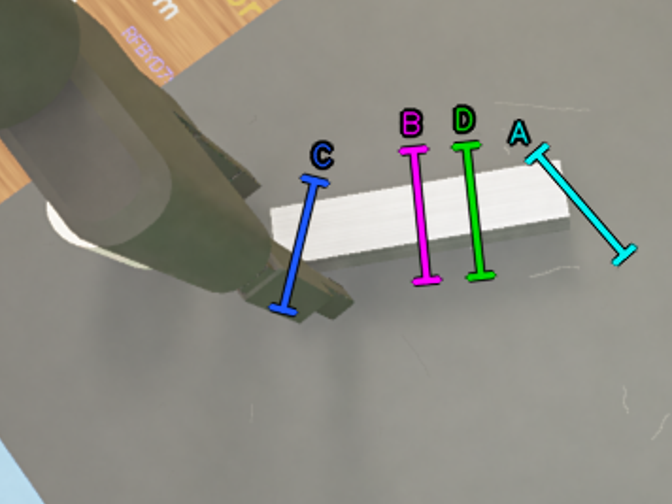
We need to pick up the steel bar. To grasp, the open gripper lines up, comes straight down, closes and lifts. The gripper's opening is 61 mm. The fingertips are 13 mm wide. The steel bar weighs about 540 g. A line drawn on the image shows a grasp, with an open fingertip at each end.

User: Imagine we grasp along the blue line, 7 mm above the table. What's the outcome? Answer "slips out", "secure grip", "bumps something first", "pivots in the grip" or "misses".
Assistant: pivots in the grip
